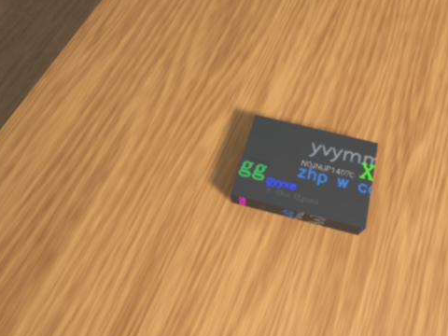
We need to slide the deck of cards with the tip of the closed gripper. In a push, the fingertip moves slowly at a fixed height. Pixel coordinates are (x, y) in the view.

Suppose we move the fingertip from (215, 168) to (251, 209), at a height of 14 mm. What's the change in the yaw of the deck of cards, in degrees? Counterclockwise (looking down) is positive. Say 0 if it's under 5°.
24
